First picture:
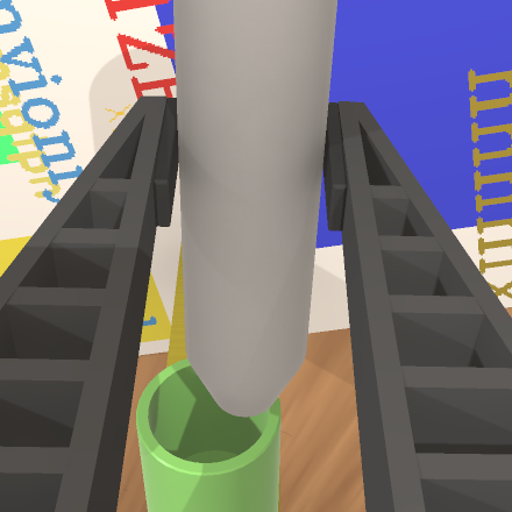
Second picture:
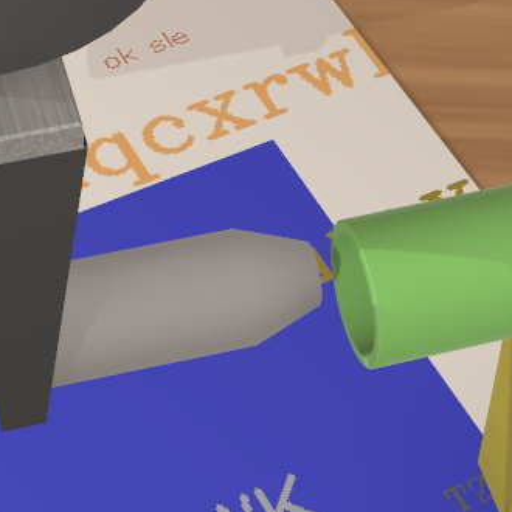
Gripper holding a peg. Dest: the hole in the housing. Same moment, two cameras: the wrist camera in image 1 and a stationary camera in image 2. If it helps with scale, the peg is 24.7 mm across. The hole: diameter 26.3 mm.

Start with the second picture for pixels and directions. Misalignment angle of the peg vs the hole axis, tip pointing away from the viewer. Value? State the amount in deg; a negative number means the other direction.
-1
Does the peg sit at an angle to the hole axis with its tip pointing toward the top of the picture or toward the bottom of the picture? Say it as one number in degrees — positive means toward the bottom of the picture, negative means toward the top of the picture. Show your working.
Tip at (312, 273)
50 mm back along its center line: (77, 320)
If it were straight, that would be at (78, 323)
The difference has a component of 3.3 px toward the top of the picture
At about 4.91 px/mm, that's 3.3 / 4.91 = 0.7 mm
Its tail end leans asin(0.7 / 50) = 1° that way, so its tip points toward the bottom of the picture
=> +1
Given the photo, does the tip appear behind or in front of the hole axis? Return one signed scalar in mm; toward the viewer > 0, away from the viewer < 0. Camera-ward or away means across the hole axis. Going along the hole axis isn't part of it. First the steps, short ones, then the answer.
The second picture: tip at (312, 273), hole at (353, 295)
The first picture: tip at (245, 390), hole at (208, 410)
Let g be the gap along the axis, d the offset away from the second picture's camera, and s the offset downward in the second picture
s ≈ -6.2 mm
In the second picture it looks 7.4 mm out along the axis: 0.97 g + 0.24 d = 7.4
In the first picture it looks 7.9 mm across the axis (right is positive): 0.67 d - 0.74 s = 7.9
Solving: g = 6.4 mm, d = 4.9 mm
=> -4.9
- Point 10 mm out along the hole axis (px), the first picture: (207, 380)
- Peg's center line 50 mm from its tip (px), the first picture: (249, 211)
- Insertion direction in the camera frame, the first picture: [-0.02, 0.79, 0.61]
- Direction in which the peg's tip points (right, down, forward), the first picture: [-0.04, 0.80, 0.60]
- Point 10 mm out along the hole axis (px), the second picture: (307, 305)
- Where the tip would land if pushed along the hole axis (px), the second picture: (341, 267)
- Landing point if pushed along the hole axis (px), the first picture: (245, 409)
